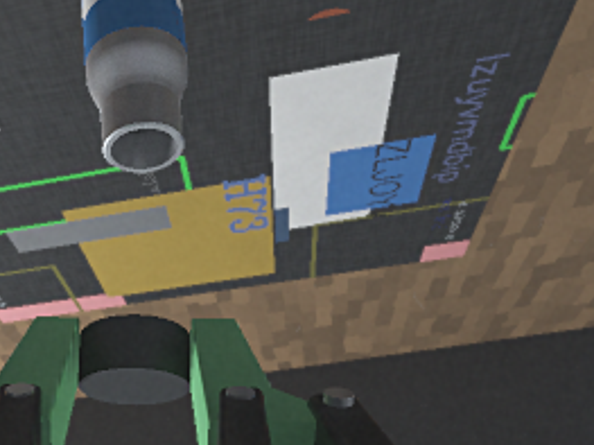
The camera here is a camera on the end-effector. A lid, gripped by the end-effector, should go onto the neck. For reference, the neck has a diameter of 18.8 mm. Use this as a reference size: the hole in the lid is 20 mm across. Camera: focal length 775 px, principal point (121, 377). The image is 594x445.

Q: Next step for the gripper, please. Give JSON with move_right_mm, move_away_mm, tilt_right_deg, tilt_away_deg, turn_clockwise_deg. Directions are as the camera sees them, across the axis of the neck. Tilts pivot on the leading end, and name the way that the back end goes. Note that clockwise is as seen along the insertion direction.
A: {"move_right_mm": 5.3, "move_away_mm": -7.0, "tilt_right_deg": 5, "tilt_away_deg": 1, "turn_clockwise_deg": 0}
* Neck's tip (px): (143, 149)
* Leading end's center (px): (135, 336)
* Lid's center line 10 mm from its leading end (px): (134, 379)
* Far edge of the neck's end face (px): (145, 173)
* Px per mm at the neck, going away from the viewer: 2.6
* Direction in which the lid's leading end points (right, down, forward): [0.02, -0.94, 0.34]
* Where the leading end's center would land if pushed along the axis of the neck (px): (122, 169)
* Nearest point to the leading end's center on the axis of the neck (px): (158, 322)
